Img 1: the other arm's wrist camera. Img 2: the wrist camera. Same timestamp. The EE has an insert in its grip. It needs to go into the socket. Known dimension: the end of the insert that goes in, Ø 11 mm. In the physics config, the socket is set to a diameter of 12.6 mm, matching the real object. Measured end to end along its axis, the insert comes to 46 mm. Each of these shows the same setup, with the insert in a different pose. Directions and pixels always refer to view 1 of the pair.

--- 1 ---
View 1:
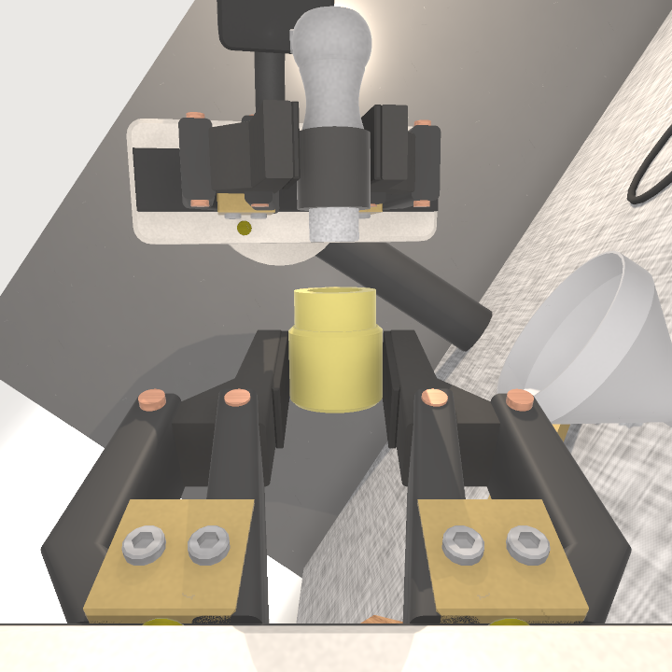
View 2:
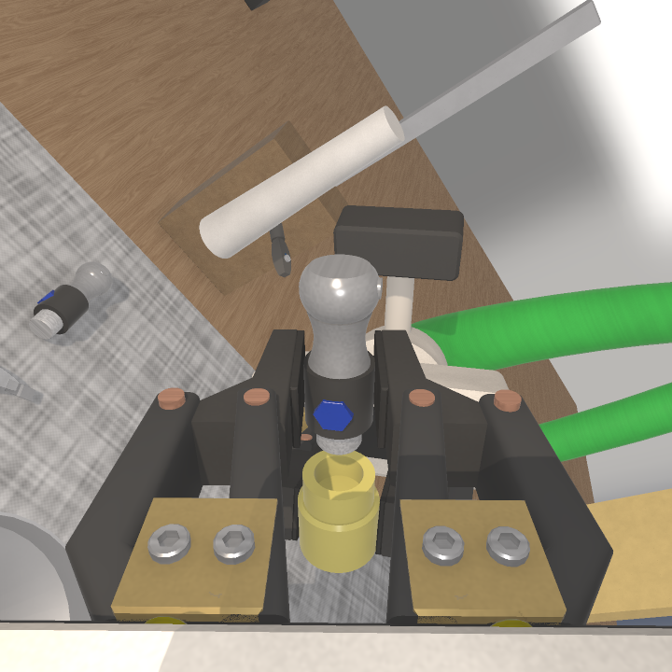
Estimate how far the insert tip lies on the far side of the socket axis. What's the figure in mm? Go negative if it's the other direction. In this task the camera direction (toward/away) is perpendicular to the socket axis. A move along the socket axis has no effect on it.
0.0
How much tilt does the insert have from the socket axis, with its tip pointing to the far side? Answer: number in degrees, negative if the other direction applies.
0
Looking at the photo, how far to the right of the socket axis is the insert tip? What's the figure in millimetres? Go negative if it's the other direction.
0.0

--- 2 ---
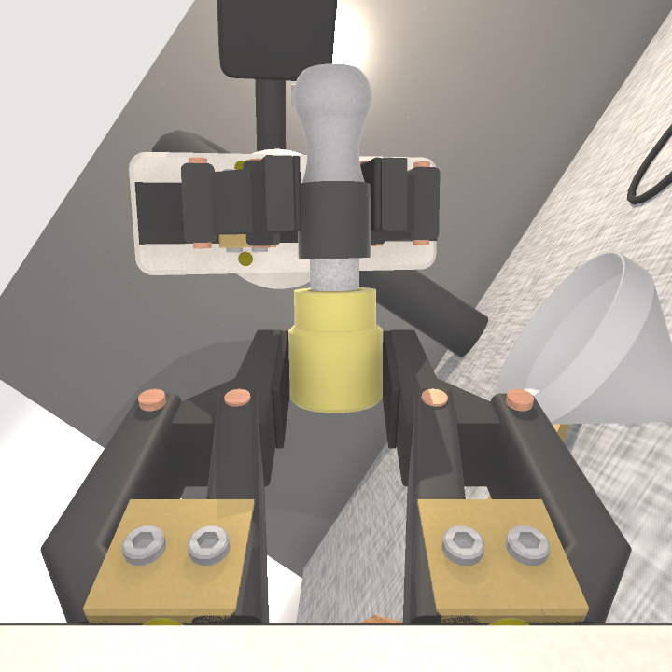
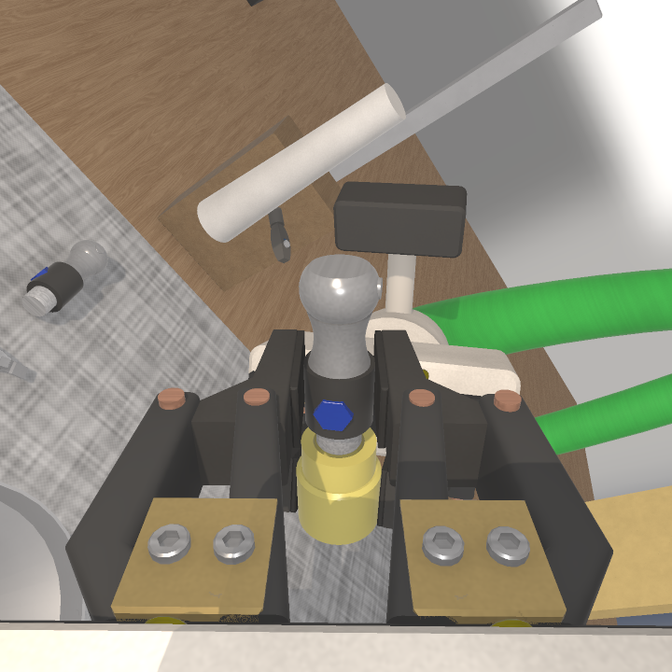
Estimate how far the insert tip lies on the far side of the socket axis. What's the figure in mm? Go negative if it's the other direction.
0.1
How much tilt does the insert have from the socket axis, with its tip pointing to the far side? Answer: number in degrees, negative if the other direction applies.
0
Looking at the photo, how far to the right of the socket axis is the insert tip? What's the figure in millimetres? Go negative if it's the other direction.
0.0

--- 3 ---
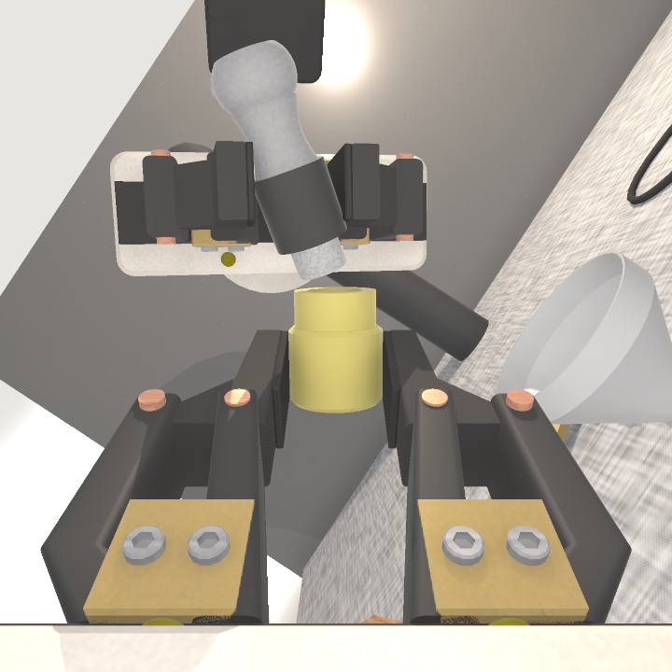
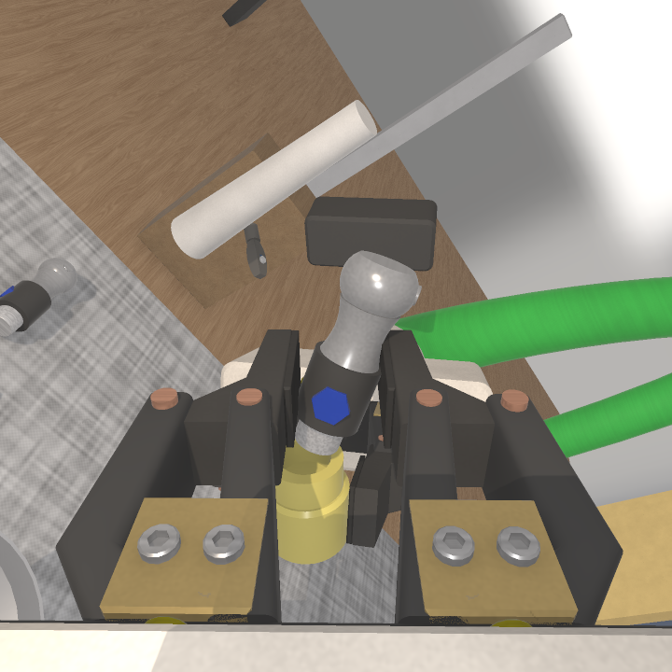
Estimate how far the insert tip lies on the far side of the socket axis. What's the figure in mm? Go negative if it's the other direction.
-0.4
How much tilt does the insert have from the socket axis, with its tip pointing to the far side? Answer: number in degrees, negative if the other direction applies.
12
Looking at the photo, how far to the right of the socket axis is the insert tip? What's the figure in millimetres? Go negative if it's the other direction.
-2.6
